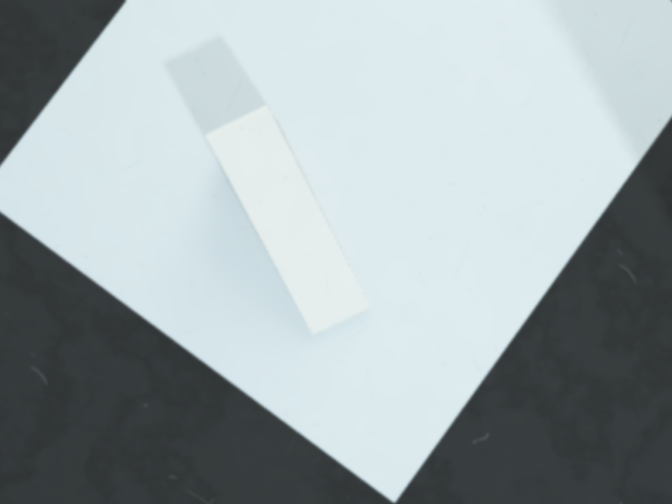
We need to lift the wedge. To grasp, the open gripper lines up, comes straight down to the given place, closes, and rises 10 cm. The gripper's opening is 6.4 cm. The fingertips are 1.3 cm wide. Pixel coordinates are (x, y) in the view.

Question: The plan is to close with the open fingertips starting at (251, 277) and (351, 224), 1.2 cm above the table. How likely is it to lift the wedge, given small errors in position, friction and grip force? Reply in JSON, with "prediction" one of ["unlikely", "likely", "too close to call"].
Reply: {"prediction": "likely"}
